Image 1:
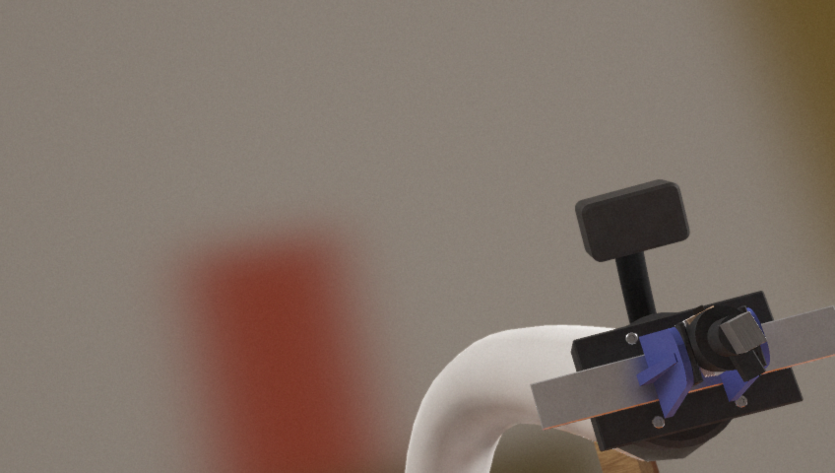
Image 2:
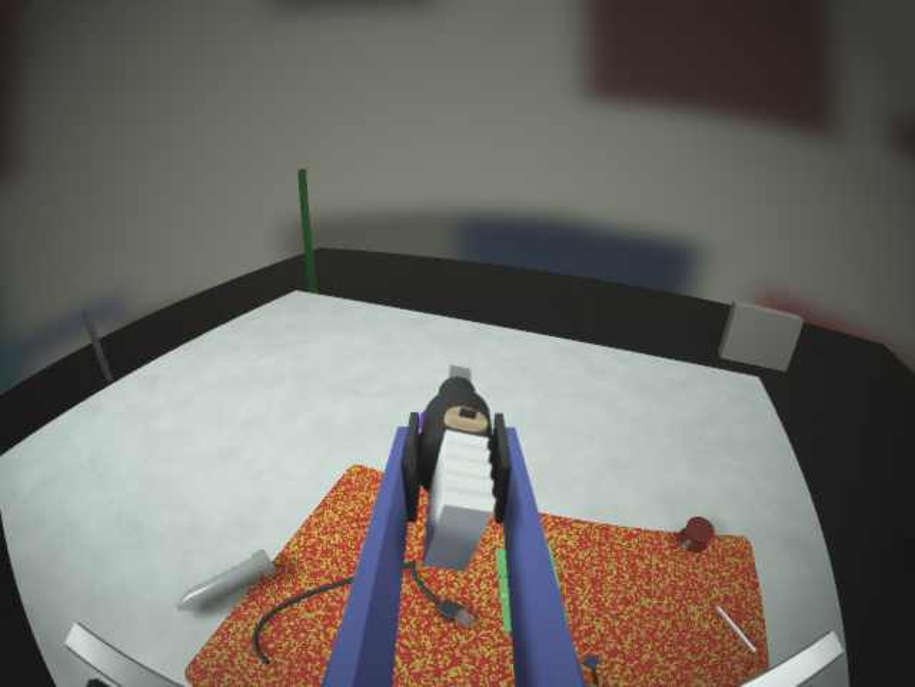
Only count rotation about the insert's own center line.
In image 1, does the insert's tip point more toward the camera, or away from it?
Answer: toward
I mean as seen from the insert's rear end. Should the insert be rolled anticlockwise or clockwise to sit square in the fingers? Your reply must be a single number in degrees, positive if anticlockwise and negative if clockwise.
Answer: 13
